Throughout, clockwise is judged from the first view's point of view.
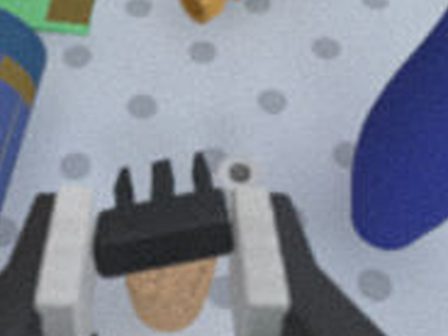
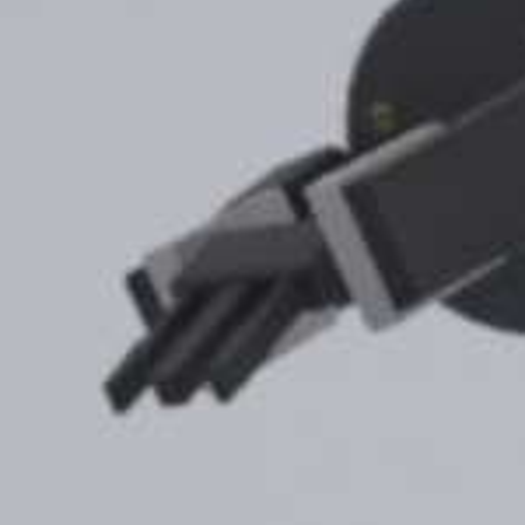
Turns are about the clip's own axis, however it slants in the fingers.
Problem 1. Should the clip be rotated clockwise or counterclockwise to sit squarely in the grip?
clockwise
